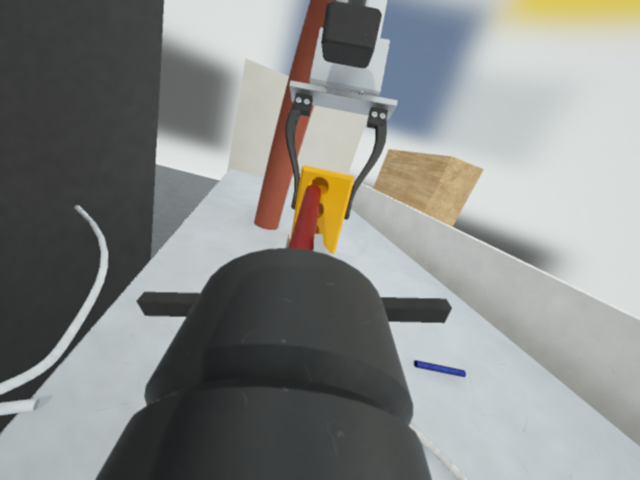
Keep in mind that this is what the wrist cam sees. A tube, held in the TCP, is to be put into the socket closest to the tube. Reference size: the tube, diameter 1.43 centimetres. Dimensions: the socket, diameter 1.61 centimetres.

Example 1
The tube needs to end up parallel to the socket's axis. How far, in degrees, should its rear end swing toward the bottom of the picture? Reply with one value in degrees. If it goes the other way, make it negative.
-9
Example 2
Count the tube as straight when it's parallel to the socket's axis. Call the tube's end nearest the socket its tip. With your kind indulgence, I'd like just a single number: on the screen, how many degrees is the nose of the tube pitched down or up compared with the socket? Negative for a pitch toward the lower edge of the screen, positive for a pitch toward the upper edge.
+9°
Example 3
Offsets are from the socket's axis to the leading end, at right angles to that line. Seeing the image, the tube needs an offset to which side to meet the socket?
The right
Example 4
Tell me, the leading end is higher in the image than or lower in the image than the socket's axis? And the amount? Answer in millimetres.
lower, 3.8 mm
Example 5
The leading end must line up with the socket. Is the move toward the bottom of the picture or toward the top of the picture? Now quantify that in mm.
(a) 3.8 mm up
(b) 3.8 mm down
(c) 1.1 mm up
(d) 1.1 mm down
a
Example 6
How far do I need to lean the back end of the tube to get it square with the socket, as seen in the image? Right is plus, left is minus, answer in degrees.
-2°
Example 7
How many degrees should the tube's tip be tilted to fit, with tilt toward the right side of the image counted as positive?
2°
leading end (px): [313, 192]
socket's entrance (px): [319, 186]
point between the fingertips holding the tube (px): [302, 238]
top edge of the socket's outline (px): [319, 177]
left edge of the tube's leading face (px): [305, 192]
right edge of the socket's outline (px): [328, 187]
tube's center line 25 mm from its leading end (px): [310, 203]
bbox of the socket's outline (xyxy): [310, 177, 328, 195]
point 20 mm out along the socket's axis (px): [316, 191]
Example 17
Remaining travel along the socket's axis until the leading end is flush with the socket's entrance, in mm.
Can't tell exactly from nearly end-on: probably 0 to 19 mm. A side view would help.
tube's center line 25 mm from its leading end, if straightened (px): [309, 198]
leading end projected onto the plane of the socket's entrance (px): [313, 191]
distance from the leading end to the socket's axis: 6.1 mm
